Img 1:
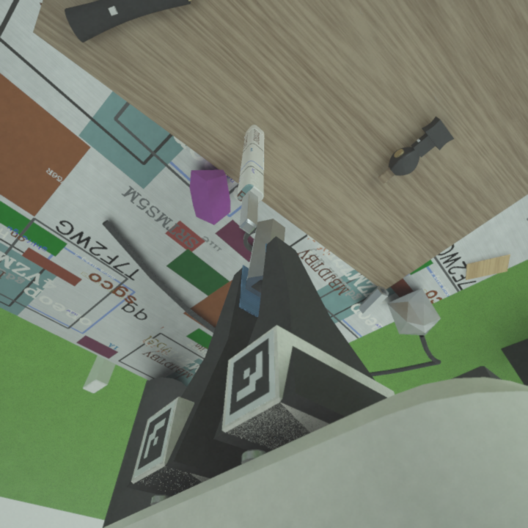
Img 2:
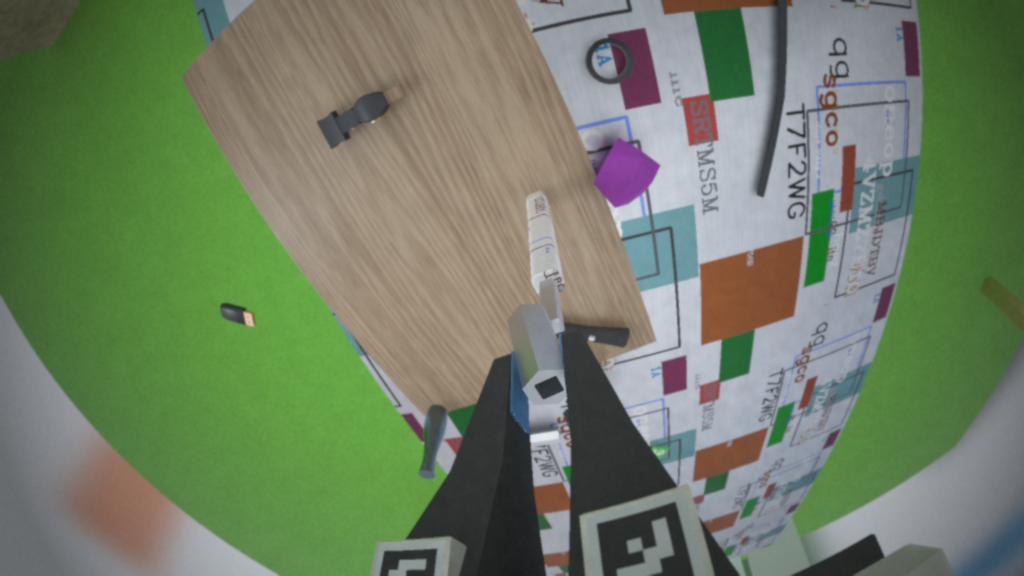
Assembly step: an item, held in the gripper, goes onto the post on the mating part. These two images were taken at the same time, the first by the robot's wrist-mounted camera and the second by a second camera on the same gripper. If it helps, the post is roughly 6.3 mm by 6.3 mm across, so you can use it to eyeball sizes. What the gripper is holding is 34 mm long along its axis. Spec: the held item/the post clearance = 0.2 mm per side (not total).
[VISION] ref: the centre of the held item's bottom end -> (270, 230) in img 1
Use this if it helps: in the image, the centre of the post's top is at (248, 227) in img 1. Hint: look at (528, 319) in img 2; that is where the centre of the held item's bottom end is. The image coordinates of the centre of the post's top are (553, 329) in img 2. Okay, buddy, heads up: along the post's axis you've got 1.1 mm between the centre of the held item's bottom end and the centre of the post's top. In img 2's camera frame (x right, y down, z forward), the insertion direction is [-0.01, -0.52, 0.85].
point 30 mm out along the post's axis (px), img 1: (245, 269)
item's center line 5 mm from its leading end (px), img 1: (269, 237)
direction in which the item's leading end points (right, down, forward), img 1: [0.10, -0.72, 0.68]
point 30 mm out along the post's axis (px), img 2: (561, 391)
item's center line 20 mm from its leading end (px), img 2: (539, 356)
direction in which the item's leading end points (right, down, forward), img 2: [-0.15, -0.46, 0.88]
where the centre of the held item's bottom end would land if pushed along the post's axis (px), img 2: (528, 318)
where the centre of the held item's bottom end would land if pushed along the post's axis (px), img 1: (270, 229)
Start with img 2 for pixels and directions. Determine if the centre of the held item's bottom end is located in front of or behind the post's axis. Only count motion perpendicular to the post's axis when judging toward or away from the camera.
in front
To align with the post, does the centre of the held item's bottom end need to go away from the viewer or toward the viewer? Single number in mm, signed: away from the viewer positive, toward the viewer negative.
+5.8
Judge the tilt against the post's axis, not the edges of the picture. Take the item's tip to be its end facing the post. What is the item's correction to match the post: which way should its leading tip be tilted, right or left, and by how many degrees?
Right, 8 degrees
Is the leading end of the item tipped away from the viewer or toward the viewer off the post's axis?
away
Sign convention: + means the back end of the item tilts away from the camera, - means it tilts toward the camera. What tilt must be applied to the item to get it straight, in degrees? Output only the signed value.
+3
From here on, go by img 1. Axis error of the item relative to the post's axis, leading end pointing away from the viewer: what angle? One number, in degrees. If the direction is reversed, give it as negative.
-7
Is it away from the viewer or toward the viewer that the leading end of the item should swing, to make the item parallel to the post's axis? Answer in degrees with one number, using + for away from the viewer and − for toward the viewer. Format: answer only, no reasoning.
+7
